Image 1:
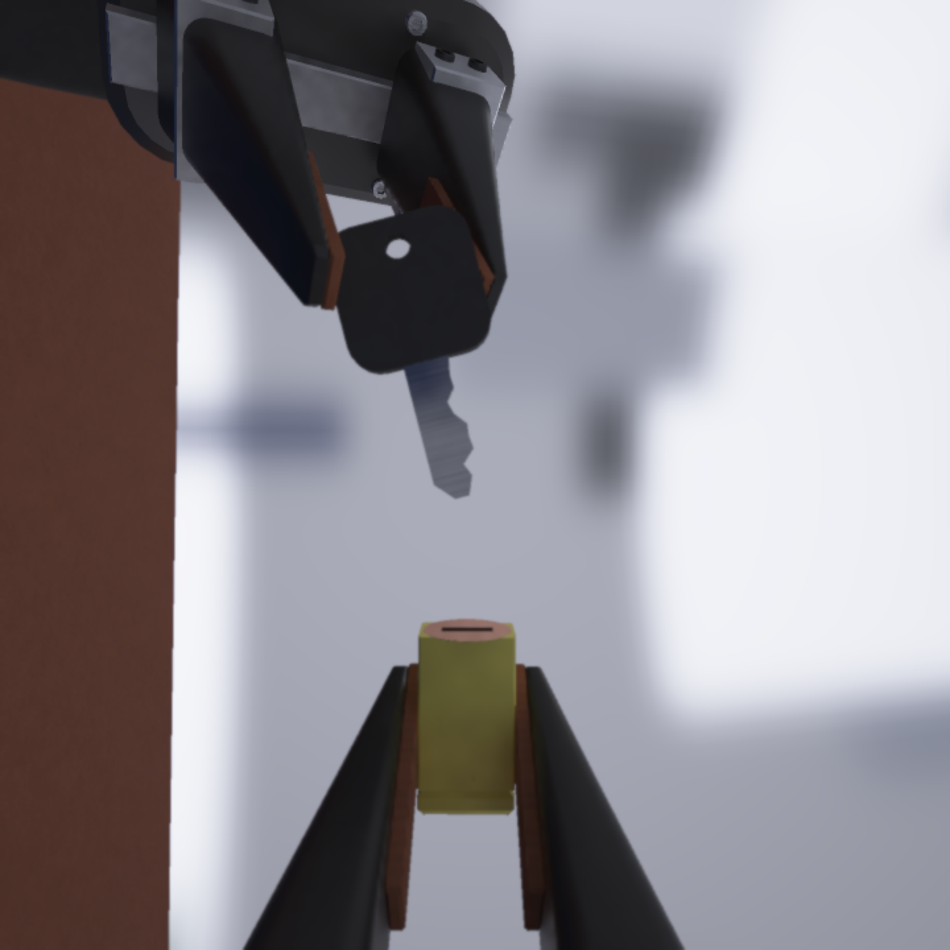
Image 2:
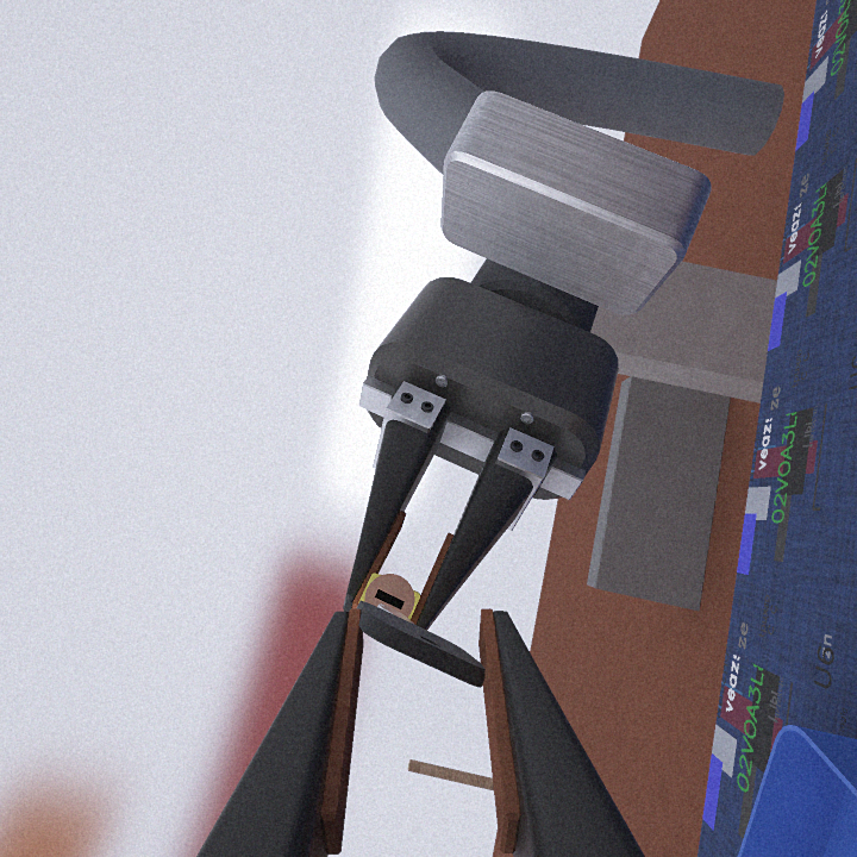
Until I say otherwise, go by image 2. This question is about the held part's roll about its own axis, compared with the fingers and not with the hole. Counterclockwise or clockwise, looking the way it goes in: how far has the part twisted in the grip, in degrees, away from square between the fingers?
clockwise, 26 degrees
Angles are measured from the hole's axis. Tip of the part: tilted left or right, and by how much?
Left by 13°
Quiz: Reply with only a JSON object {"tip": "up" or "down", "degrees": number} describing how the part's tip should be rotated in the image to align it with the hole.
{"tip": "down", "degrees": 7}
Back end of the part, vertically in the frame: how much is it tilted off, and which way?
7°, down
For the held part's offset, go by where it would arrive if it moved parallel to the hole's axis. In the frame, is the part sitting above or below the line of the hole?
Below
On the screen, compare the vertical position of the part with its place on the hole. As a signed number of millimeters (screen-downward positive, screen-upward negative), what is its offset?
+1.9 mm
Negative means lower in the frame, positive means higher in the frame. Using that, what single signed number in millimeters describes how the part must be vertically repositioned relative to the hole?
+1.9 mm
